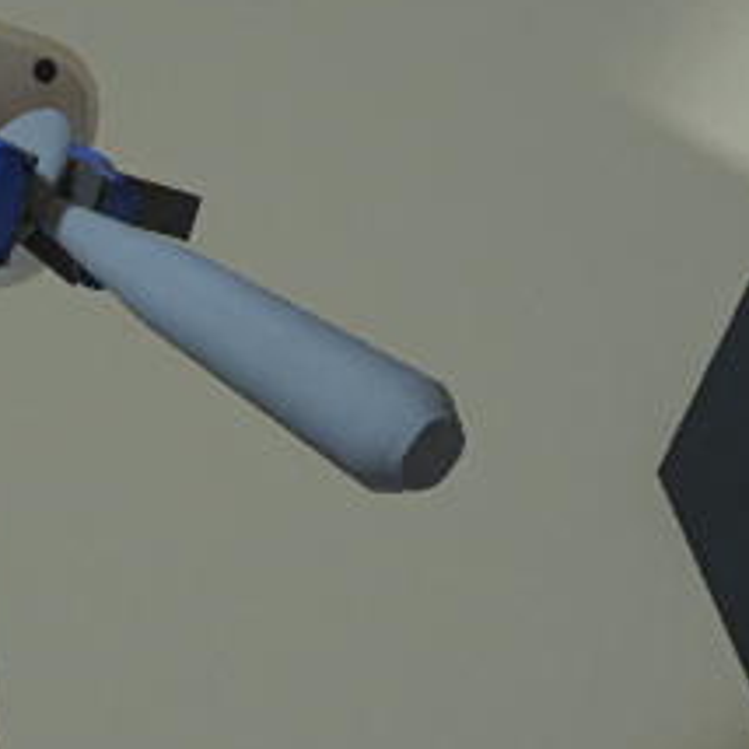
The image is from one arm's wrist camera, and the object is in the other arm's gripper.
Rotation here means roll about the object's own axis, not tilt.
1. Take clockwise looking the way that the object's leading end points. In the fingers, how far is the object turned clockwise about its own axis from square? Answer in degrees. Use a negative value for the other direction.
-18.4
